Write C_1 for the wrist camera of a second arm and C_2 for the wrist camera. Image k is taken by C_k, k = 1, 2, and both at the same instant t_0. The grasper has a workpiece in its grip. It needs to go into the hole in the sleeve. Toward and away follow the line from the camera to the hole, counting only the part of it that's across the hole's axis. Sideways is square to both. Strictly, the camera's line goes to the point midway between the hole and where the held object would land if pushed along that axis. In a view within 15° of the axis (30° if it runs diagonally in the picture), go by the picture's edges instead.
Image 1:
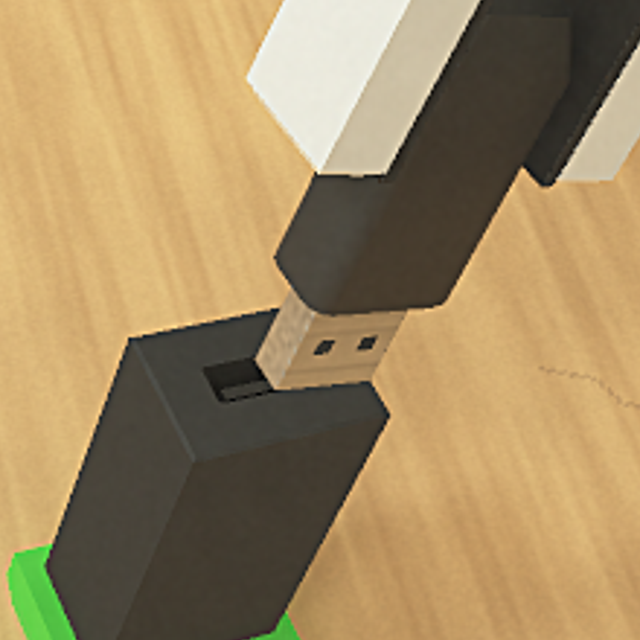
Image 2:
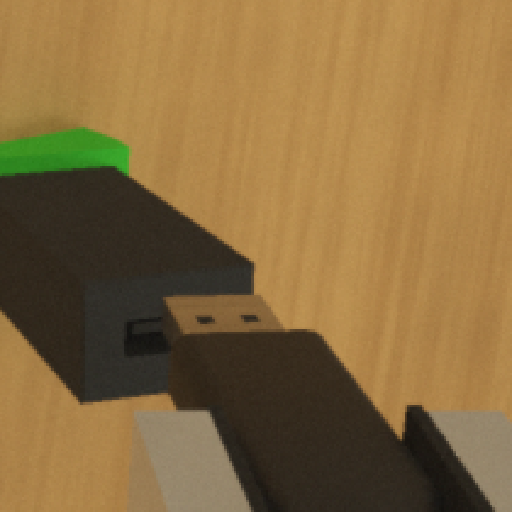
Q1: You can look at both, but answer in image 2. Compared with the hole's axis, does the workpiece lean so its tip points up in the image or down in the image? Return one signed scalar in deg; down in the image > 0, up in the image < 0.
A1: -11
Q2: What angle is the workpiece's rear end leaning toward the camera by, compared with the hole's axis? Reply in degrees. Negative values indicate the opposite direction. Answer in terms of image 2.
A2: 3
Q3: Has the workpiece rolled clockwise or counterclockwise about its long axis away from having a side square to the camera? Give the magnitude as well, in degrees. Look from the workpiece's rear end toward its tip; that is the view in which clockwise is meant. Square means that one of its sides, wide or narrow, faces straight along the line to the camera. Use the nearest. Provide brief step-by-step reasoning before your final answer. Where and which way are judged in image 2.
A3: Across its tip, its midline runs from [161, 313] to [259, 310]
Square to the camera, that would run from [167, 337] to [253, 286]
So it's rolled about 33° clockwise
Answer: Clockwise, 33°
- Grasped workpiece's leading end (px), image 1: [312, 371]
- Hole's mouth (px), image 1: [261, 374]
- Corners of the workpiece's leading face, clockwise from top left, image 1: [252, 360], [348, 351], [370, 382], [274, 392]
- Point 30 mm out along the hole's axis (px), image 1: [349, 180]
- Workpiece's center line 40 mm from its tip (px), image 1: [483, 46]
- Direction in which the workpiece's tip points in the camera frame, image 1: [-0.36, 0.77, 0.53]
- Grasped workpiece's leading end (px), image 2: [210, 311]
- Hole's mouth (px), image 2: [169, 334]
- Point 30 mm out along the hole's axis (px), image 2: [297, 449]
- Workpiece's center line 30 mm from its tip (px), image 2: [307, 465]
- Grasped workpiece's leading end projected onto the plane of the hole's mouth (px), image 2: [174, 282]
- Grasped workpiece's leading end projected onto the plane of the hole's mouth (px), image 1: [285, 427]
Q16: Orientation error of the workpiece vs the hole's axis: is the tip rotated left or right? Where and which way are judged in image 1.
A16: Left
